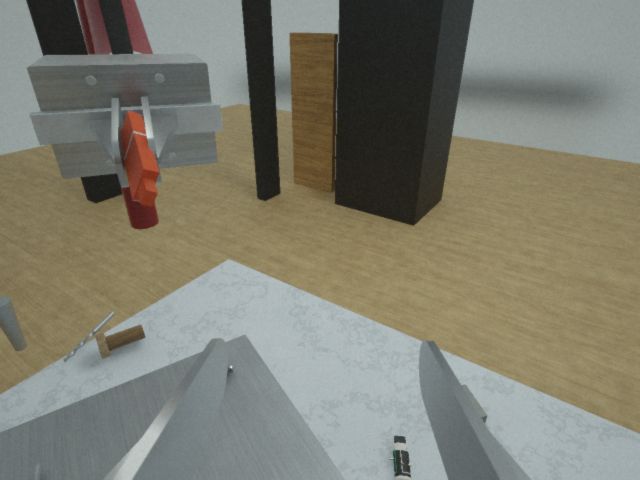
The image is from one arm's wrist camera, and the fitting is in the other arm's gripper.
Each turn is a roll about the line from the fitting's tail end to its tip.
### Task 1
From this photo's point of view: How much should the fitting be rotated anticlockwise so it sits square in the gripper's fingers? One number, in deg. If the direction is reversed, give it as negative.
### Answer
25.6
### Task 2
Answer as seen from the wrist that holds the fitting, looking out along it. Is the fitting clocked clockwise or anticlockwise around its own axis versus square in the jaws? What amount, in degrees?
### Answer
Anticlockwise, 25.6°
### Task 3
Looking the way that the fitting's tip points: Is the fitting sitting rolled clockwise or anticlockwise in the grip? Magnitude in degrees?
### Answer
Anticlockwise, 25.6°
